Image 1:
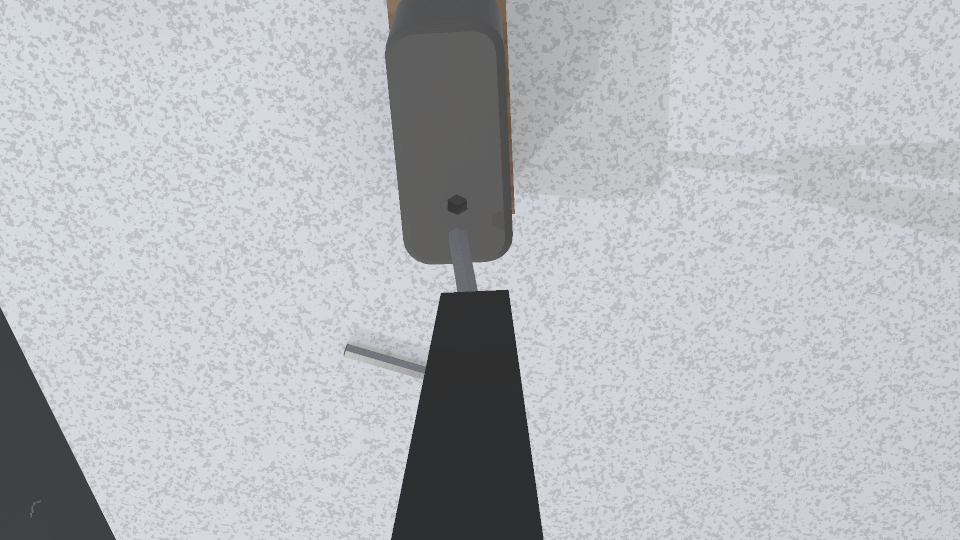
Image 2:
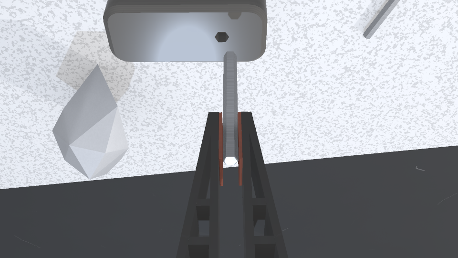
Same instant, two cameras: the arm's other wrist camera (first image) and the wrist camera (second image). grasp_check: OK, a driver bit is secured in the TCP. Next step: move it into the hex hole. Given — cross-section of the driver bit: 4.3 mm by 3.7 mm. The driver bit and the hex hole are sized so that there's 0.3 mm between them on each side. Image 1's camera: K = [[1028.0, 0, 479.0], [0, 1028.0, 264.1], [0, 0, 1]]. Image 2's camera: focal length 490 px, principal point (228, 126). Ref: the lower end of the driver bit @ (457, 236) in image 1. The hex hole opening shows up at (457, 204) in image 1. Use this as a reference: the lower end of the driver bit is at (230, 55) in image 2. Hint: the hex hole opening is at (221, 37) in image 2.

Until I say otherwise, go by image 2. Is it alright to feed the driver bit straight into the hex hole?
Not yet. Swing the driver bit's tail end 5° further from the camera, pivoting on its tip. Move the driver bit 2.9 mm to the left. Then push it straight in.
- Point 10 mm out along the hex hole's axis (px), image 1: (456, 224)
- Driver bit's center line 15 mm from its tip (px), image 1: (463, 269)
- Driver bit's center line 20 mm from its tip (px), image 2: (230, 95)
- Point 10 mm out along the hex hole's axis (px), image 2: (221, 56)
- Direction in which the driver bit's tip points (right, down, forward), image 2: [0.00, -0.69, 0.72]
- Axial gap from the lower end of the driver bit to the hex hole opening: 9.7 mm
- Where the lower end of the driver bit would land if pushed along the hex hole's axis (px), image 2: (230, 36)
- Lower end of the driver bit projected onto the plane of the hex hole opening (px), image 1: (458, 216)
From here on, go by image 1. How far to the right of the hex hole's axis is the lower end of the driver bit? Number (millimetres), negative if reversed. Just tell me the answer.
0.3
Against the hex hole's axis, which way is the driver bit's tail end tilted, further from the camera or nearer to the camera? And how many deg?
0°
